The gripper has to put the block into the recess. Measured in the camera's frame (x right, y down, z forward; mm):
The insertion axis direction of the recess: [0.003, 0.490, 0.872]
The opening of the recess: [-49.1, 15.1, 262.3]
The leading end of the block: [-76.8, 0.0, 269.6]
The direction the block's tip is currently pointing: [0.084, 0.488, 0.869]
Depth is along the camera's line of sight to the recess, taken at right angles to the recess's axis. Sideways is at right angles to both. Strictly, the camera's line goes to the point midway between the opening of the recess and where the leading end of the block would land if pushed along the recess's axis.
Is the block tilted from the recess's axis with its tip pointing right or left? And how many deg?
Right, 4°

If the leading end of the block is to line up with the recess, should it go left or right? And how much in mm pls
Right, 17.0 mm

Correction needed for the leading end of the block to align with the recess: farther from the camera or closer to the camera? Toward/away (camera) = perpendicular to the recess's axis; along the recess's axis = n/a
Closer
